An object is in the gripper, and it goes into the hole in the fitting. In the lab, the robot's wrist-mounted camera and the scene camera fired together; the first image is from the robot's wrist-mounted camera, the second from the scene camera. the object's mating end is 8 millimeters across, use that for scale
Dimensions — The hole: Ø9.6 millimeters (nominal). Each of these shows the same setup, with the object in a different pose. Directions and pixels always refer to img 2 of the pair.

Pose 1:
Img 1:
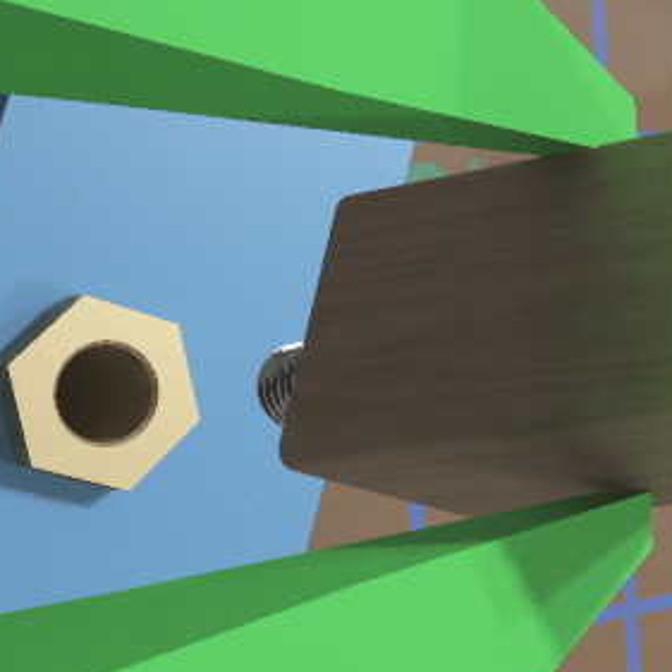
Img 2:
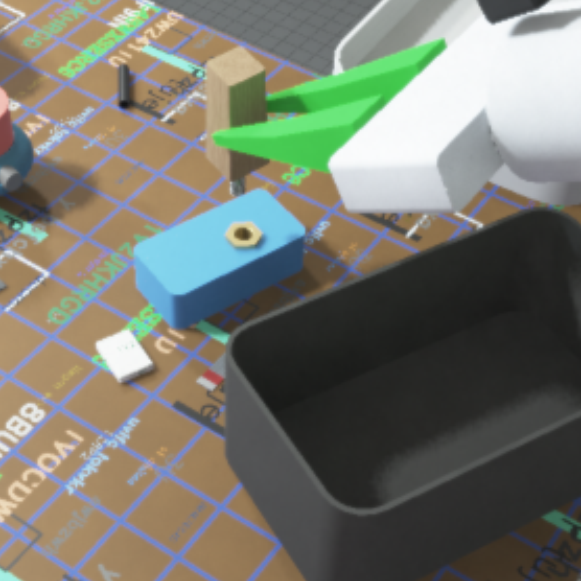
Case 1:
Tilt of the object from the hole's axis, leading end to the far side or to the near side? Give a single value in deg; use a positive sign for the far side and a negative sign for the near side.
4.7
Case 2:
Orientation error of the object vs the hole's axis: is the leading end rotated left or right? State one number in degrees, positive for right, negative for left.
1.2
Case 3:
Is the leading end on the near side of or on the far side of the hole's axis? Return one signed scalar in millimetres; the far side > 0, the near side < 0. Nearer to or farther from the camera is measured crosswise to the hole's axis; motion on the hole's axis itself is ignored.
2

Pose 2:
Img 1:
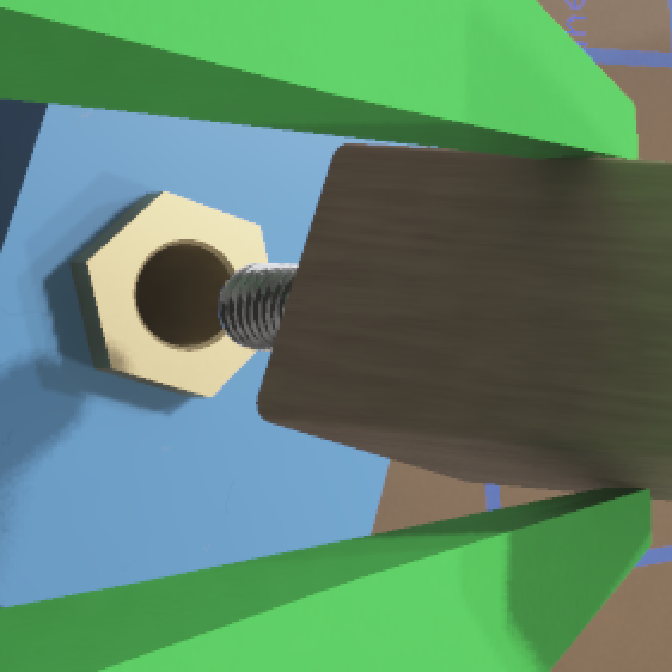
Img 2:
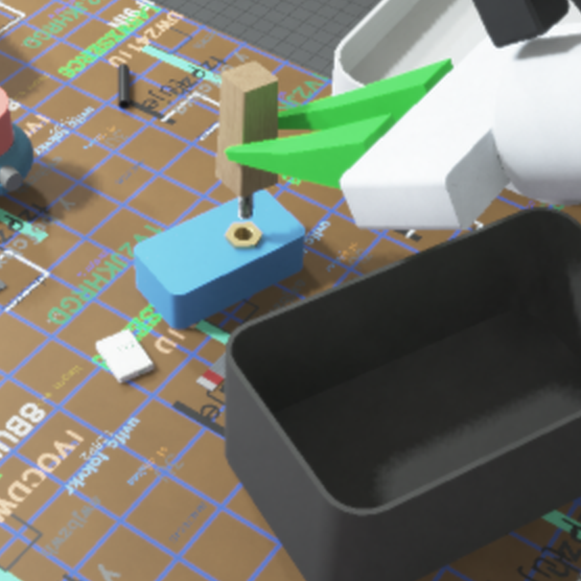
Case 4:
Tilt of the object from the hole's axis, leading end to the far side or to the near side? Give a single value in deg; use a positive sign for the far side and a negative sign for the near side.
-5.1
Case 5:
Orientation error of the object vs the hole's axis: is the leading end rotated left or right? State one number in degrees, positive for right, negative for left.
-0.5
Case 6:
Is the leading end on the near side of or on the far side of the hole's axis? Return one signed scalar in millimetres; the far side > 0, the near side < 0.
1

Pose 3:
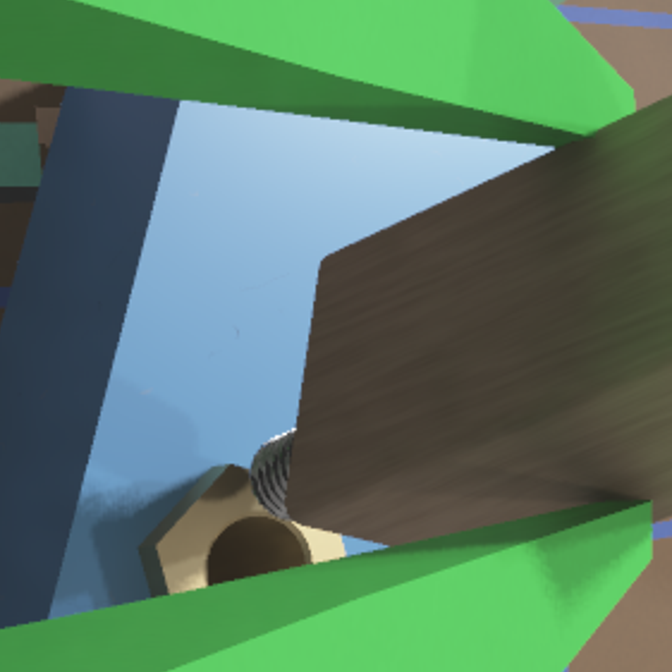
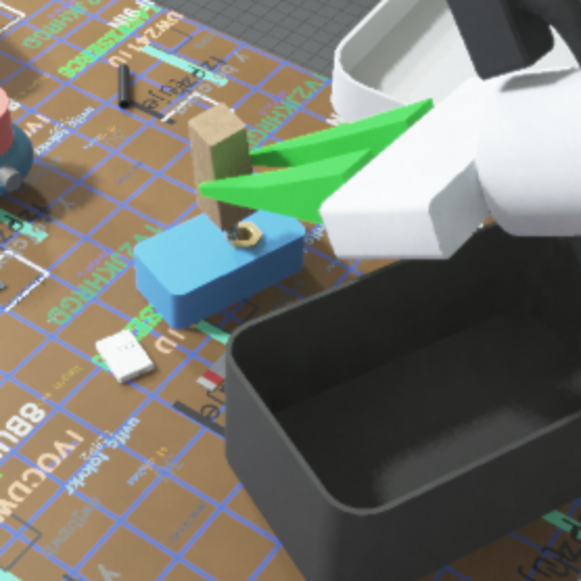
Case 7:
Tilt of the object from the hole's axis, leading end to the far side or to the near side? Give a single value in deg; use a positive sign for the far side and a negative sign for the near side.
7.0
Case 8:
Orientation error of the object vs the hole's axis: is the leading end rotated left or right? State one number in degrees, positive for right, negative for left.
5.4
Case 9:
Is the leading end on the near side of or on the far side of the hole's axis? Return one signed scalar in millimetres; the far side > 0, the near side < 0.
-5

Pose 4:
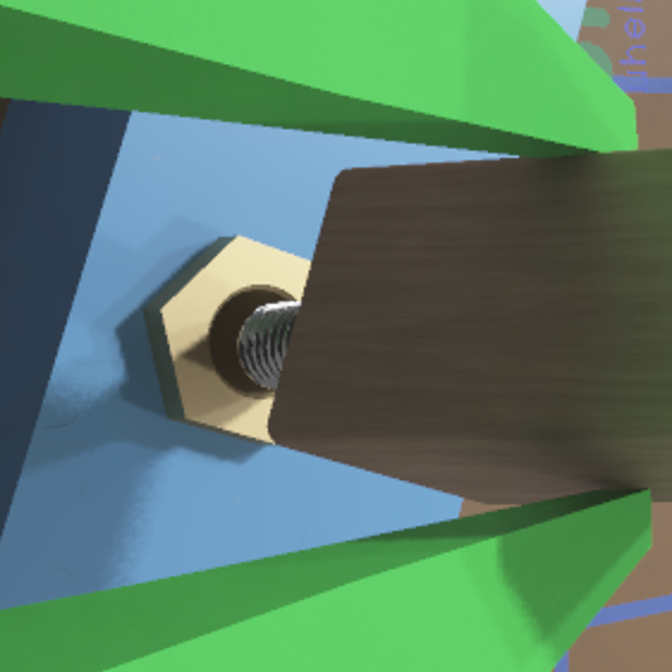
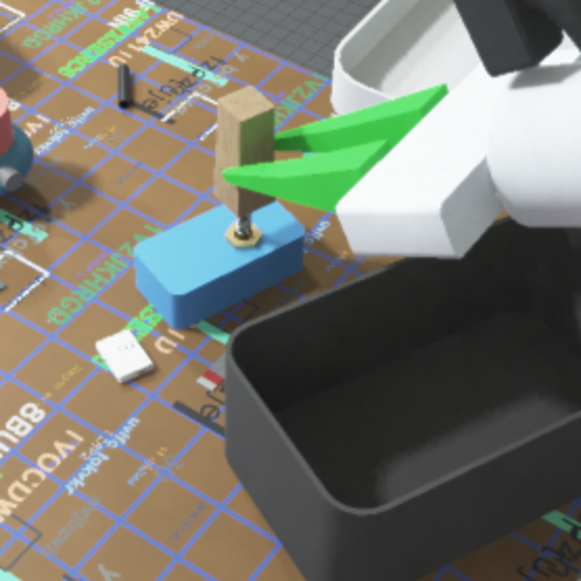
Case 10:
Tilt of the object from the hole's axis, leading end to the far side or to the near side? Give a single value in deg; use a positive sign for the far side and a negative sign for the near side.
-0.1
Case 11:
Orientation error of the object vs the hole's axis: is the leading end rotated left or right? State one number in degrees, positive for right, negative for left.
0.1
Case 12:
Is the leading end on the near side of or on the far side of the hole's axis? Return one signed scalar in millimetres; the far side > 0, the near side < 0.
1
